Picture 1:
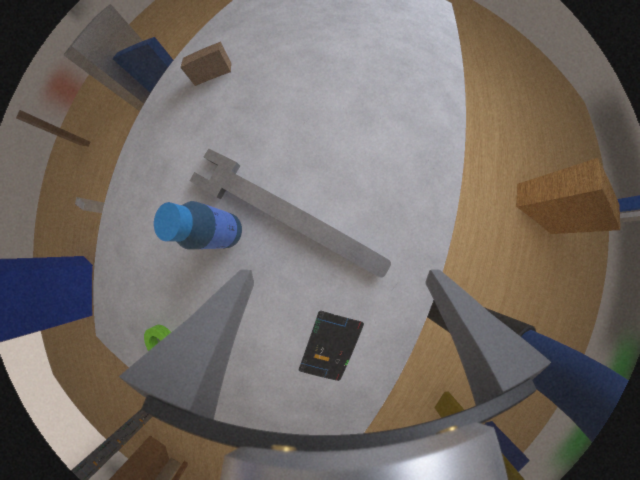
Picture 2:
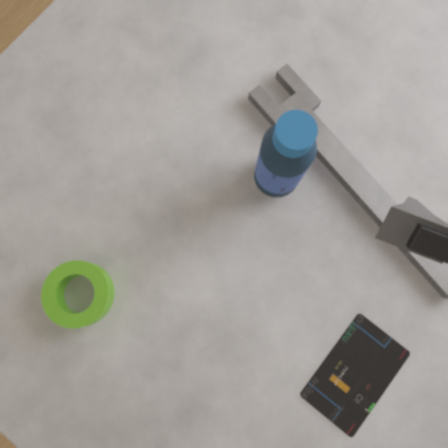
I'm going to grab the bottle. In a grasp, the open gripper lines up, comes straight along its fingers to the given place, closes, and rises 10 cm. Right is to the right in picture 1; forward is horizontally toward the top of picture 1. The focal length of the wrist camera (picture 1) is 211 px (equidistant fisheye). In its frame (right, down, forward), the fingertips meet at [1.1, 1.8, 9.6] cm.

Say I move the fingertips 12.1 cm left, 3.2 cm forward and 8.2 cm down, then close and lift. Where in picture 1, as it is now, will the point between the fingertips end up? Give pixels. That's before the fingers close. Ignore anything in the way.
[204, 227]

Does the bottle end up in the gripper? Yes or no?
Yes

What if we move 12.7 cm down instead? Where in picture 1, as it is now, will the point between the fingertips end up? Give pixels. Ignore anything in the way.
[331, 259]

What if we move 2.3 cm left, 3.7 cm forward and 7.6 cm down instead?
[306, 218]

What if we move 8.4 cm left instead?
[184, 272]

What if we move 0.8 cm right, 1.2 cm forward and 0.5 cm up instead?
[363, 253]

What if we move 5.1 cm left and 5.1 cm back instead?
[246, 366]

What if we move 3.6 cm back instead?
[341, 347]

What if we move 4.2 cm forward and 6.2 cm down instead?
[335, 209]

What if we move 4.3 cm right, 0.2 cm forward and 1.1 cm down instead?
[417, 269]
